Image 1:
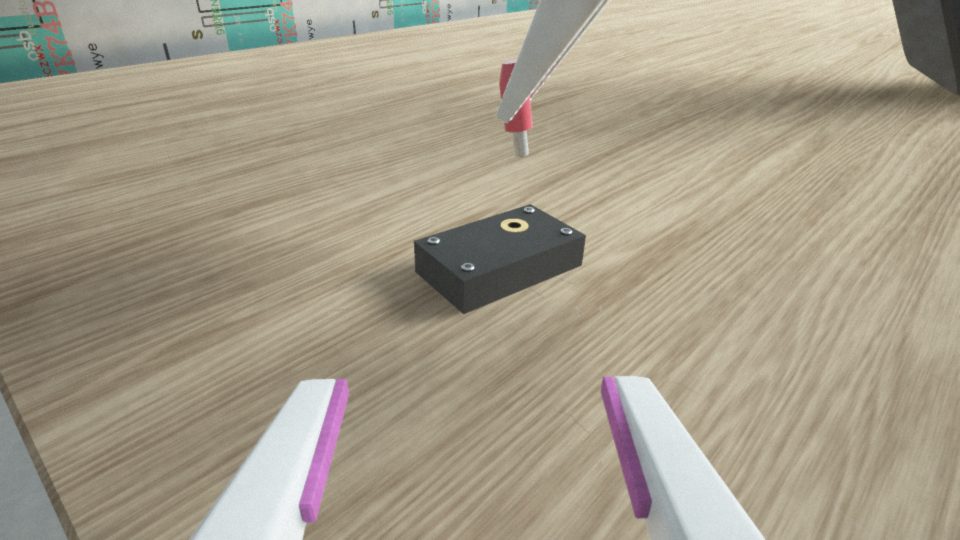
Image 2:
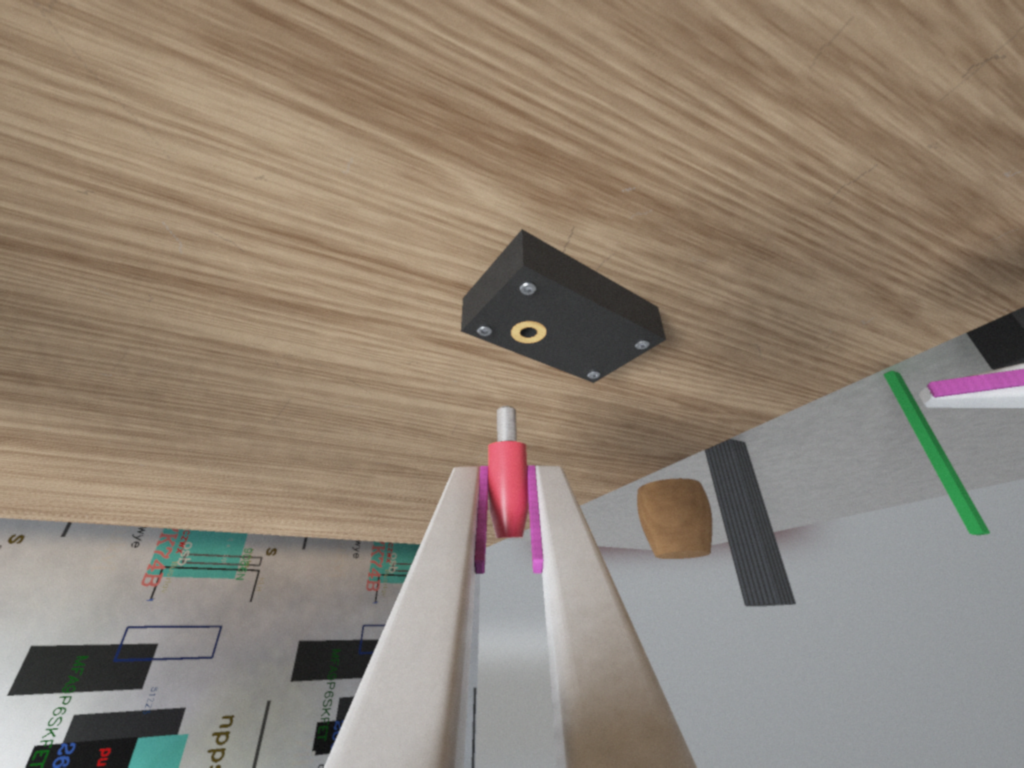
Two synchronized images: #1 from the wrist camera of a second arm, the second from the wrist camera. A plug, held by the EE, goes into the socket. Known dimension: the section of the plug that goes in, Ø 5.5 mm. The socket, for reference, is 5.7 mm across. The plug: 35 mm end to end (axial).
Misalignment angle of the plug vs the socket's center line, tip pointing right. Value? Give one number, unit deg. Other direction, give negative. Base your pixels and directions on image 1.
+10
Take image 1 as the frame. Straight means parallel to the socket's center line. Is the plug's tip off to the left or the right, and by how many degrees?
The right, 10°
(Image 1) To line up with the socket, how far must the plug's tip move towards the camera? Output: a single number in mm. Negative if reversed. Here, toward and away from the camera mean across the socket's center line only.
+7.1
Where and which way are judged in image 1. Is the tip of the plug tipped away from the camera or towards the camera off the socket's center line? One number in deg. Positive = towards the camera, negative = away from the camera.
+2
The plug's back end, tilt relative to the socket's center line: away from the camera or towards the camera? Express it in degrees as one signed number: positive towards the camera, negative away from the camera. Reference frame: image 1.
-2
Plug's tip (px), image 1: (521, 156)
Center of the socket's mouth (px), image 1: (514, 225)
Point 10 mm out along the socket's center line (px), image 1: (515, 202)
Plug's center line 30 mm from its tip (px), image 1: (512, 75)
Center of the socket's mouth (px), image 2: (528, 332)
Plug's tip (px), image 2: (506, 407)
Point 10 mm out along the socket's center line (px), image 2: (529, 358)
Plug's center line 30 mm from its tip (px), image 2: (509, 517)
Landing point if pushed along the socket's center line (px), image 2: (506, 333)
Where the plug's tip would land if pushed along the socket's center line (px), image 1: (518, 217)
